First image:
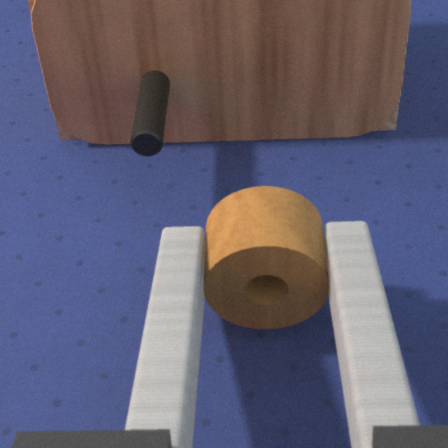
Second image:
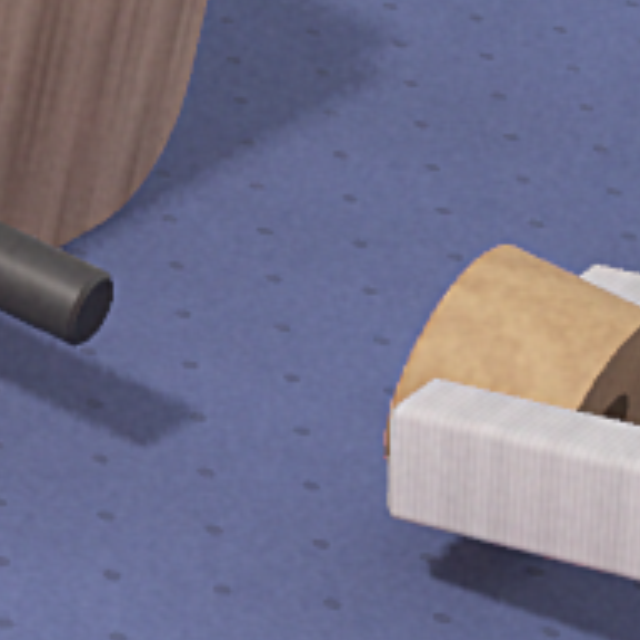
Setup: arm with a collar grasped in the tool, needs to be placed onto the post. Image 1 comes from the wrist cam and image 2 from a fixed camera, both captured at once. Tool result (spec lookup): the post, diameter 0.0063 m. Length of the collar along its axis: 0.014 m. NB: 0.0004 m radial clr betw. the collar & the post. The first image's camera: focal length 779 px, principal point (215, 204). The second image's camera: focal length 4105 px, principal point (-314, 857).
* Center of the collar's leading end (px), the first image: (264, 228)
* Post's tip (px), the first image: (146, 144)
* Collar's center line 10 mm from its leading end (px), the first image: (265, 271)
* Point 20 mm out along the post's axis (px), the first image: (135, 214)
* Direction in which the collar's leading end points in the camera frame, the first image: [0.02, -0.68, 0.73]
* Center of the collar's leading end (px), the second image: (451, 360)
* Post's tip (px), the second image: (94, 310)
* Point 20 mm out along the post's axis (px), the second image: (312, 414)
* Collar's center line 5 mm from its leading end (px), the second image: (505, 386)
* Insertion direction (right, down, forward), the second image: [-0.79, -0.45, 0.43]
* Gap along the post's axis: 21 mm
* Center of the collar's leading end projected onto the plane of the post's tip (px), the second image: (231, 258)
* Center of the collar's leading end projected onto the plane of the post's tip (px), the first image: (261, 154)
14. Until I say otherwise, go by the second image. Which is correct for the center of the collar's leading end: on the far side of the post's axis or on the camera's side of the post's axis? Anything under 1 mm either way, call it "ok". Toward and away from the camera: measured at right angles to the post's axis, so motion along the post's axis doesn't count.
Far side
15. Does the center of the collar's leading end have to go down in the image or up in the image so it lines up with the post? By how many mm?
Down, 8 mm
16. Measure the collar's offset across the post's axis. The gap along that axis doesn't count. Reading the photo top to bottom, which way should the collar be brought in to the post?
Toward the bottom
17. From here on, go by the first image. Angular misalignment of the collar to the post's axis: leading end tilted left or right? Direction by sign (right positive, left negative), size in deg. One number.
0
